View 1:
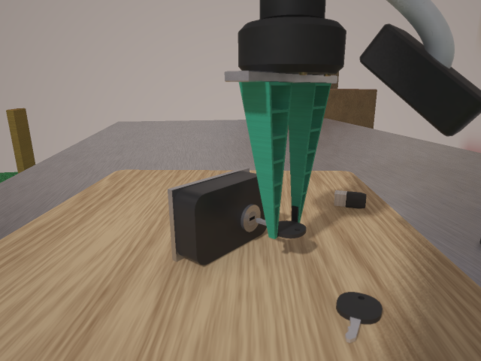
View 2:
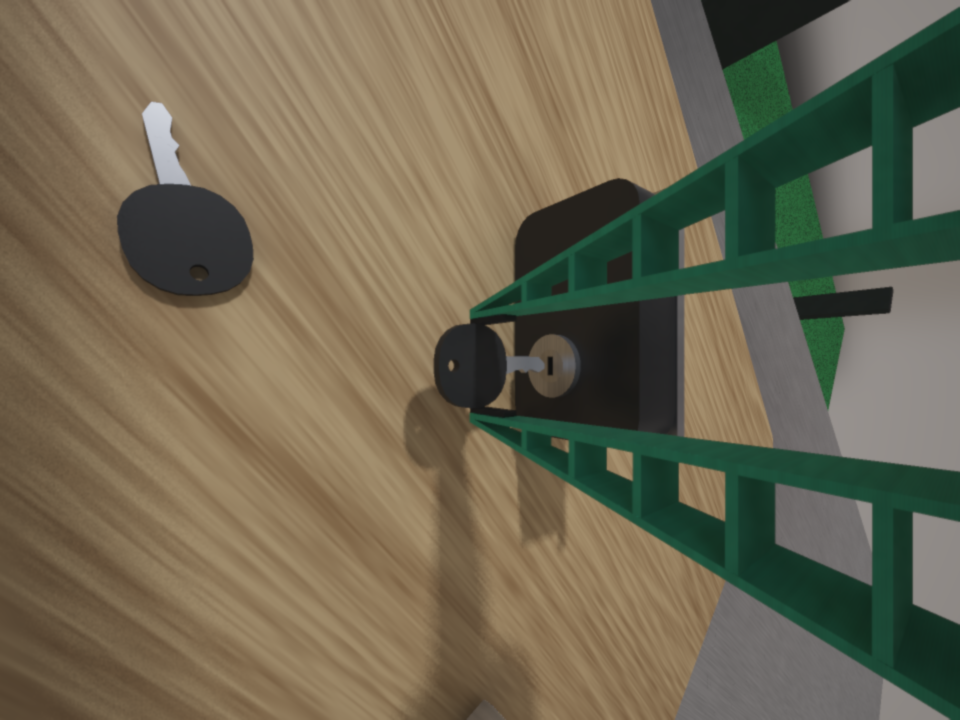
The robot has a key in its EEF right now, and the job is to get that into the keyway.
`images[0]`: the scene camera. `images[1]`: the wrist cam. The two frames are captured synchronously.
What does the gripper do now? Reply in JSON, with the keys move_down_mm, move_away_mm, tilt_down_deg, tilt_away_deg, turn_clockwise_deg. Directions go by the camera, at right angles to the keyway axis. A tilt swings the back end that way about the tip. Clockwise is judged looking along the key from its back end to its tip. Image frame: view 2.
{"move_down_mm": 0.0, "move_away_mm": 0.1, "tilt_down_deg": 0, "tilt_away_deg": 0, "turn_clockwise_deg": 0}
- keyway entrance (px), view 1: x=252, y=218
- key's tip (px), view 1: x=256, y=219
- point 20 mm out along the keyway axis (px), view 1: x=271, y=224
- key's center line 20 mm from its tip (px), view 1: x=275, y=225
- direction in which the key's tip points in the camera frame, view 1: [-0.78, -0.18, 0.60]
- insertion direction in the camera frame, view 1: [-0.78, -0.17, 0.60]
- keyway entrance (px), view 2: x=550, y=366
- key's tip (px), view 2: x=541, y=366
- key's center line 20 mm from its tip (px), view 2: x=501, y=365
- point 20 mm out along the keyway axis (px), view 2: x=511, y=366
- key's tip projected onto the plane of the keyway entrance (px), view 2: x=550, y=366
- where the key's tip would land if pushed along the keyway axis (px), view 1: x=252, y=218
